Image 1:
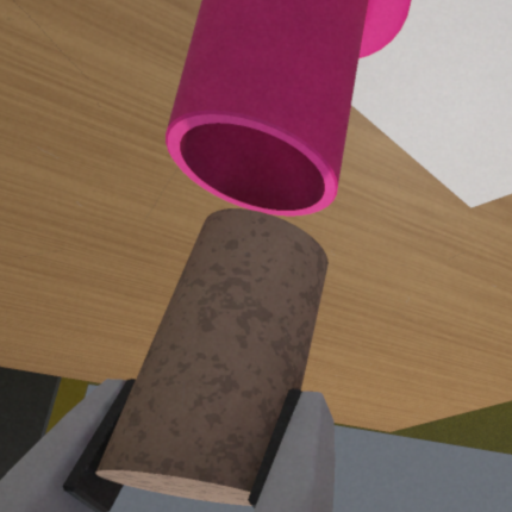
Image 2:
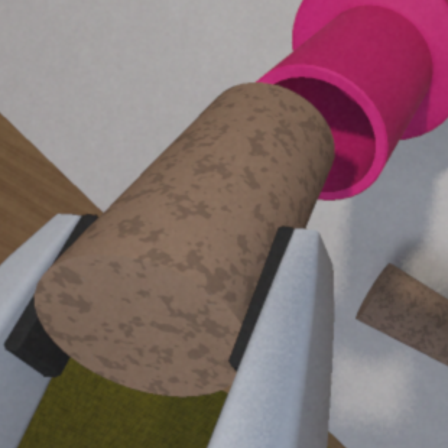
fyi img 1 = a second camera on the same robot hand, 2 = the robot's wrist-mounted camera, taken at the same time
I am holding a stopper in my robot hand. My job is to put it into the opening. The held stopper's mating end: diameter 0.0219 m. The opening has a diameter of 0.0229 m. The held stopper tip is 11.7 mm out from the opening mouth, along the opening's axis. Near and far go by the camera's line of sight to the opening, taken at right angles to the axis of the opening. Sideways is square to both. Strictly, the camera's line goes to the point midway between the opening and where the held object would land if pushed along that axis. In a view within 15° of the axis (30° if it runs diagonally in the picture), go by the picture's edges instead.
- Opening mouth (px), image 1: (255, 172)
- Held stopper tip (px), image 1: (267, 248)
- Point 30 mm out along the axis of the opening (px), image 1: (220, 338)
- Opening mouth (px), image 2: (313, 137)
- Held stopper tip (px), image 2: (271, 139)
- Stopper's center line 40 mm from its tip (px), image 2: (152, 320)
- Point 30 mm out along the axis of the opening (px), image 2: (240, 224)
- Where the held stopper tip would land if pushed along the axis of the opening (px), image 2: (298, 112)
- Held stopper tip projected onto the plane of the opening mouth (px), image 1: (279, 189)
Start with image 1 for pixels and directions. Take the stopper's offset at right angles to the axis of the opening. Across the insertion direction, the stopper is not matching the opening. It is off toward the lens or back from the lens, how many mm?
Back from the lens, 3.1 mm.
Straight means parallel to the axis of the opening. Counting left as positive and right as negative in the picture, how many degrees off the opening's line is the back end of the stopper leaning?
5°
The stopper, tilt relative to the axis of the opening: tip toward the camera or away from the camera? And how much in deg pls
Away, 5°
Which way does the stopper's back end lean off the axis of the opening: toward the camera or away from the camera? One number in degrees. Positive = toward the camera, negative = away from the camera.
5
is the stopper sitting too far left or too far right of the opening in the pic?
too far right
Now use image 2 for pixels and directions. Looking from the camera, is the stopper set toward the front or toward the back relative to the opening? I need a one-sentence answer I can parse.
It is set toward the front.
